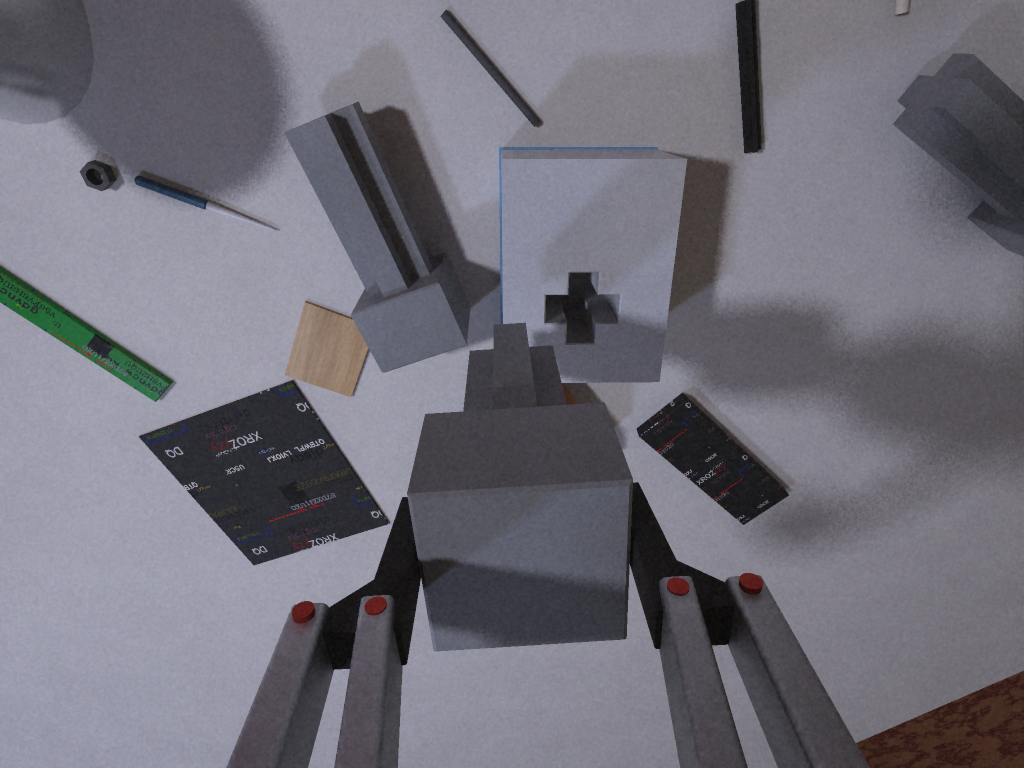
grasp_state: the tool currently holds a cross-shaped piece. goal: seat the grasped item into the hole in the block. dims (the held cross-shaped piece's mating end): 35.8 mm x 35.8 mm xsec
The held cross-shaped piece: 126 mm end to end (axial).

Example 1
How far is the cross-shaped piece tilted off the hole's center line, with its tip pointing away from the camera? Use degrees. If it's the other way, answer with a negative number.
0
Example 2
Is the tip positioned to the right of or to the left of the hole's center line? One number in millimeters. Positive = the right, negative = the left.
-37
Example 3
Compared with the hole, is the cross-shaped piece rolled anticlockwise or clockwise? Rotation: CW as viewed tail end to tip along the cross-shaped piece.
anticlockwise
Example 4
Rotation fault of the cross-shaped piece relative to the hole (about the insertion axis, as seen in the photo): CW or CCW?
CCW
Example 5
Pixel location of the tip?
(512, 362)
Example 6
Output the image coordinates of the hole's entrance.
(582, 309)
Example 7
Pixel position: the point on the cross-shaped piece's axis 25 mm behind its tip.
(513, 387)
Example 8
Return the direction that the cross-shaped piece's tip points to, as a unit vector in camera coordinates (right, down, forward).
[-0.03, -0.43, 0.90]
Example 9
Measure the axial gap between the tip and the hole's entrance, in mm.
43
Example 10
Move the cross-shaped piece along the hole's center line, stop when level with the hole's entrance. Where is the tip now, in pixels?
(510, 327)
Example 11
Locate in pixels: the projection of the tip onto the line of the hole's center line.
(595, 341)
